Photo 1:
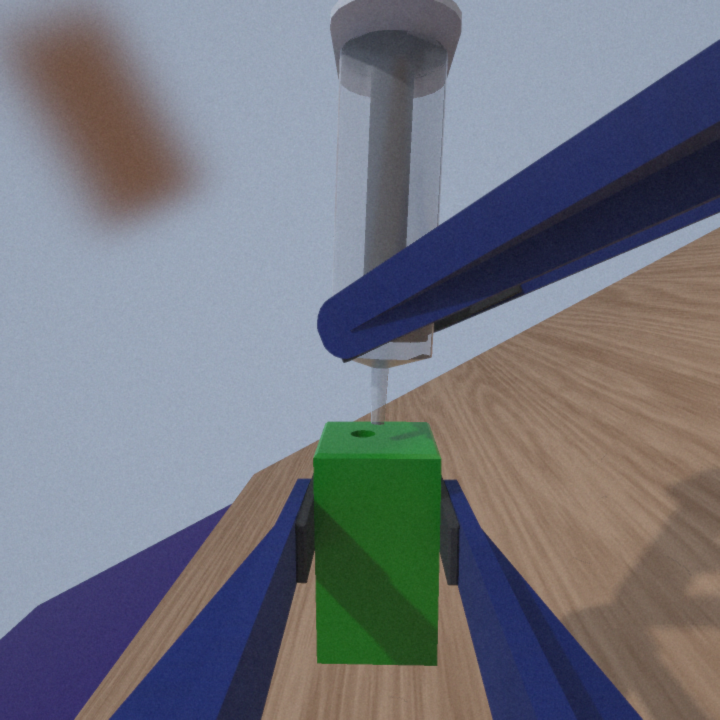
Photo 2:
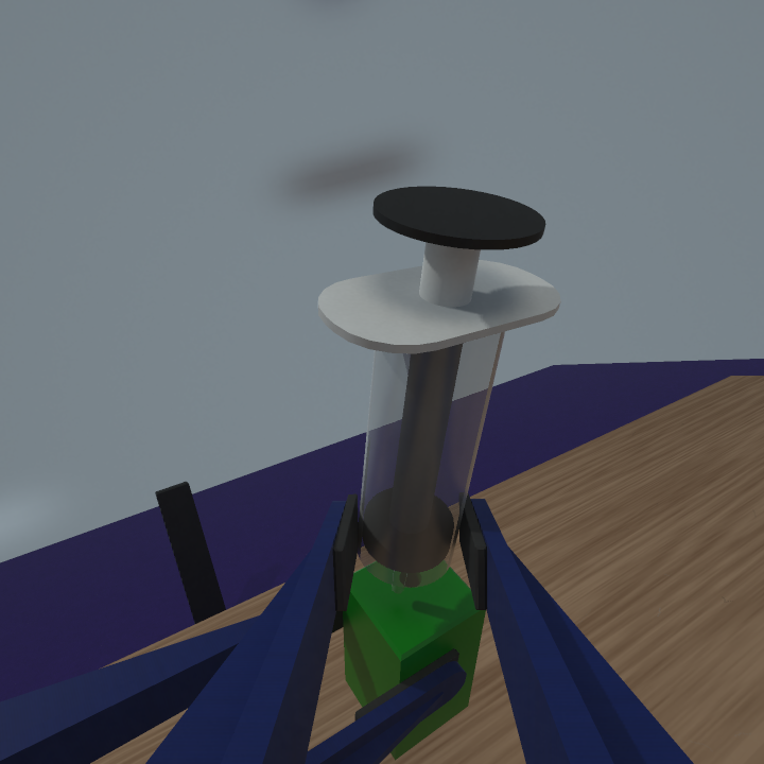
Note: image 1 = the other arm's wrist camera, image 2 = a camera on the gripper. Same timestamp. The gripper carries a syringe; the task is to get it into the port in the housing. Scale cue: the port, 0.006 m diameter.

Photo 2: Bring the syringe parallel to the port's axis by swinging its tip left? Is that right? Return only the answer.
no

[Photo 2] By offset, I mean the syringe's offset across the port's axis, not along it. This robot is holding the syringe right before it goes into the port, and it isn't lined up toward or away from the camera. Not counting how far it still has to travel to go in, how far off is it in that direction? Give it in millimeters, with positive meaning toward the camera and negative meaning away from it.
+7 mm

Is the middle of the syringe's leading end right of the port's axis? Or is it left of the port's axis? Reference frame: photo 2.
left
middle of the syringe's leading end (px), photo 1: [377, 423]
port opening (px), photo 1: [363, 433]
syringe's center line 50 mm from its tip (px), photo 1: [387, 198]
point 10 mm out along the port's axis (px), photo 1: [362, 393]
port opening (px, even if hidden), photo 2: [410, 578]
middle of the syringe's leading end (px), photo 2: [397, 588]
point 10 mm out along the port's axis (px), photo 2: [412, 552]
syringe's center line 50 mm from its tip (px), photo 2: [422, 433]
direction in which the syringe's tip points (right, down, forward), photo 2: [-0.09, 0.83, 0.55]
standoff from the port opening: 5 mm
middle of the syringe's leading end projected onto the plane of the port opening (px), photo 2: [397, 599]
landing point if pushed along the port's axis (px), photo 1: [377, 442]
